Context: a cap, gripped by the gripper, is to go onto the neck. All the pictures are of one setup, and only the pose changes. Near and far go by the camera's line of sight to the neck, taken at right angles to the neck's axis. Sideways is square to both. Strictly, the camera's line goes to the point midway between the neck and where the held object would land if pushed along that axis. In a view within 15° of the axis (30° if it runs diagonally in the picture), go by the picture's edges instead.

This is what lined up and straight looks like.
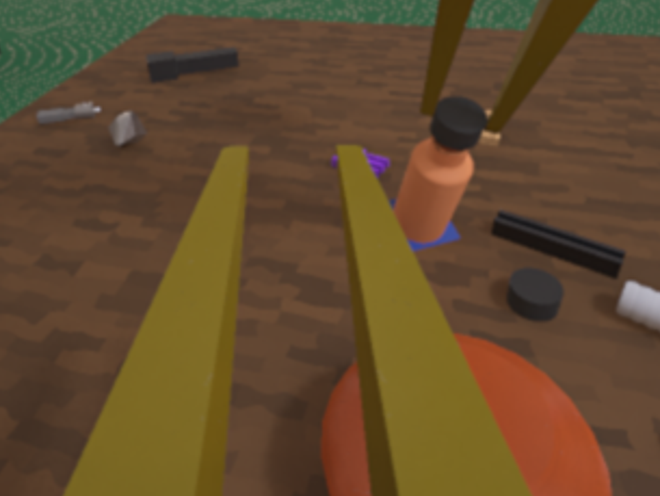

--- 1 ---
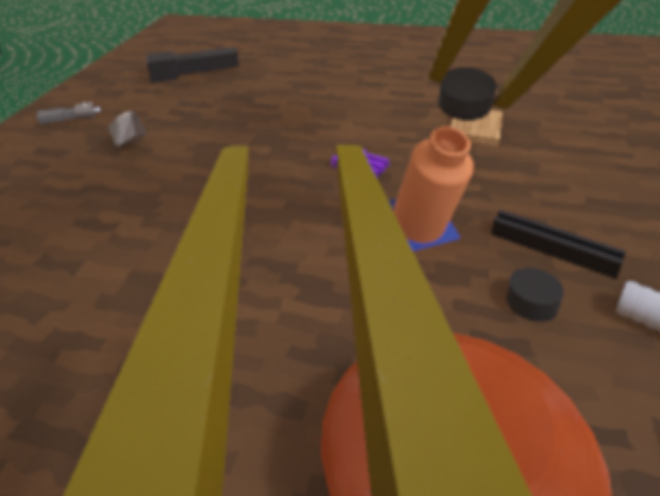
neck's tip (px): [450, 140]

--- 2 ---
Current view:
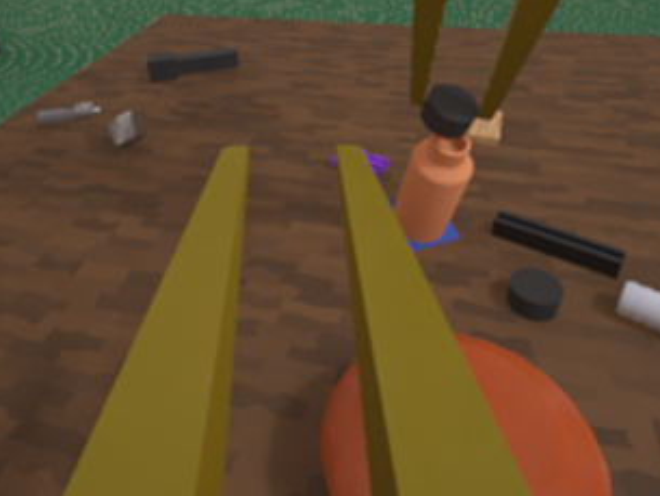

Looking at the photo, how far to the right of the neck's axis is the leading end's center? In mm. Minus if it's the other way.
-6.8
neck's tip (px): [450, 140]

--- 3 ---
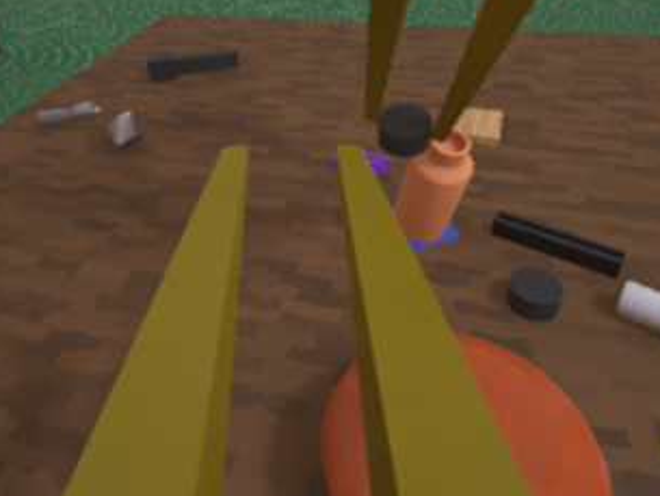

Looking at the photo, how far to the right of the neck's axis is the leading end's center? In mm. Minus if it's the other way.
-22.2
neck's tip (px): [450, 140]

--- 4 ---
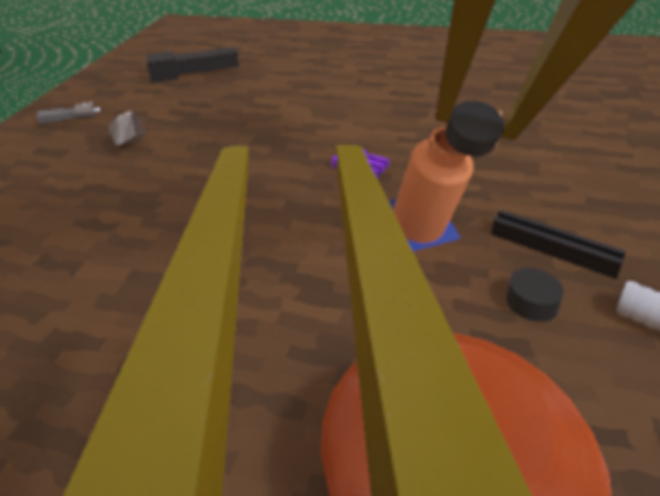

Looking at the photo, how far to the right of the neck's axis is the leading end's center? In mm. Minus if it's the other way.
8.0
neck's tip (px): [450, 140]

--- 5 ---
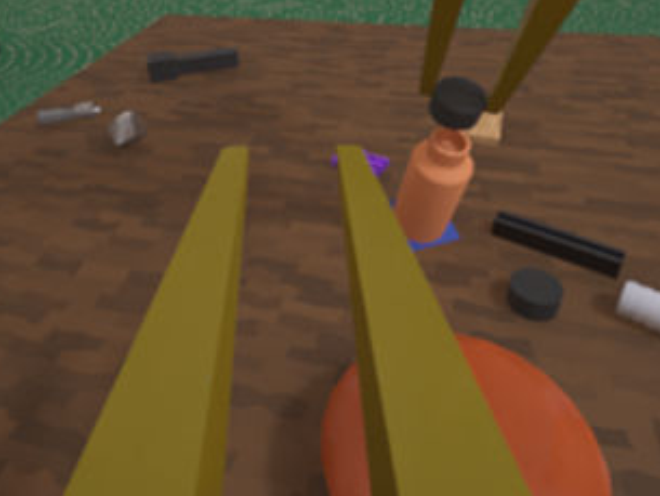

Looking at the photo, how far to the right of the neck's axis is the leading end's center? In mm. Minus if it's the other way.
-4.0
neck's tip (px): [450, 140]

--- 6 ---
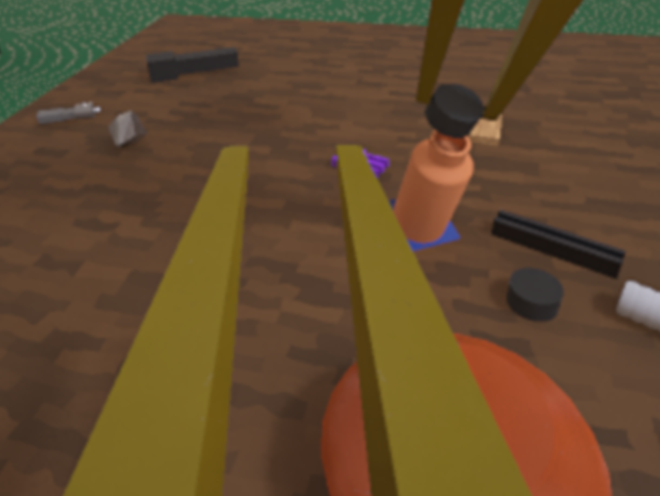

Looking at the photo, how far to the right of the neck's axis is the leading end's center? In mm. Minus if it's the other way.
-4.9
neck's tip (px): [450, 140]

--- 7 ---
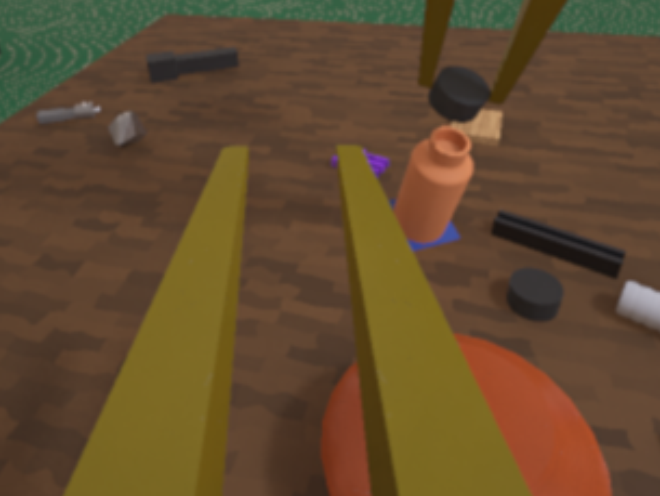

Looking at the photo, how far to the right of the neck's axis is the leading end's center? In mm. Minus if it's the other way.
-5.7
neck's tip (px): [450, 140]
